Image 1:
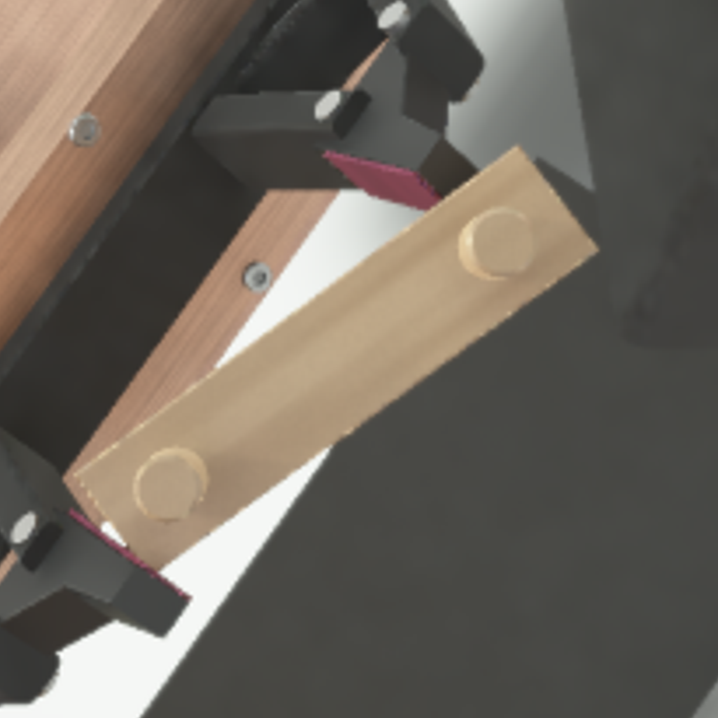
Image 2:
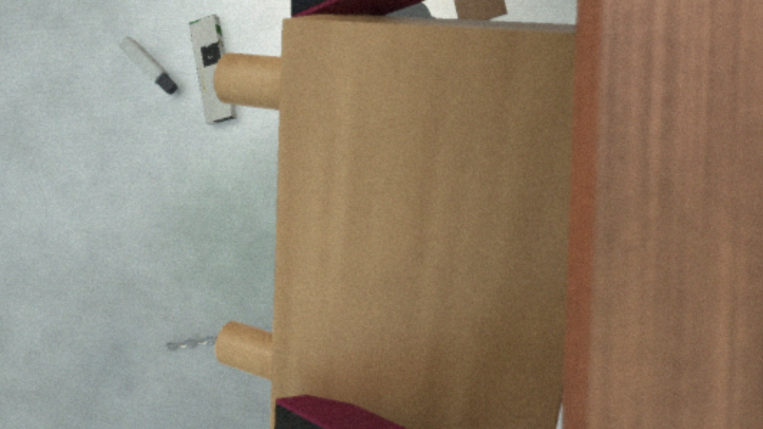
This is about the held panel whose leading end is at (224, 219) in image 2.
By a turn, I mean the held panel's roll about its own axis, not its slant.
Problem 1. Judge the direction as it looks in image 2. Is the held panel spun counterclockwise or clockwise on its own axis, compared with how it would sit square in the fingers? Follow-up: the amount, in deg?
counterclockwise, 18.2°
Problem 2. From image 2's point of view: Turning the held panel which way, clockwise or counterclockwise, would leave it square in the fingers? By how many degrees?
clockwise, 18.2°
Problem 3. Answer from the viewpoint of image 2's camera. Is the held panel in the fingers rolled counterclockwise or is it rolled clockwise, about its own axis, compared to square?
counterclockwise
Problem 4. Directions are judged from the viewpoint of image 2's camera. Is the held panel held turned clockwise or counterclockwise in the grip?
counterclockwise
